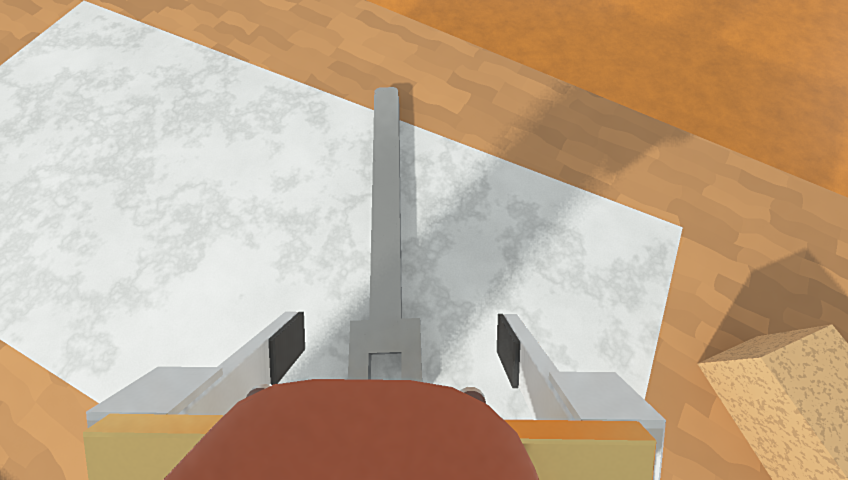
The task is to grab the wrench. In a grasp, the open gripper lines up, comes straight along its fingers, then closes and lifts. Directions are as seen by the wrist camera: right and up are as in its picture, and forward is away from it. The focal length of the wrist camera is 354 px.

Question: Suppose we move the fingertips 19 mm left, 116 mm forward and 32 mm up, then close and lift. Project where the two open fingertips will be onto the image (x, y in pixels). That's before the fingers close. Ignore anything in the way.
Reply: (334, 242) and (435, 242)

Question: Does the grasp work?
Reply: Yes.

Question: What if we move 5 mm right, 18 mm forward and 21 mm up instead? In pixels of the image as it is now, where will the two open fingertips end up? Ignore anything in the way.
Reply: (331, 269) and (499, 271)

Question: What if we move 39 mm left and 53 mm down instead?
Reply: (199, 474) and (389, 478)
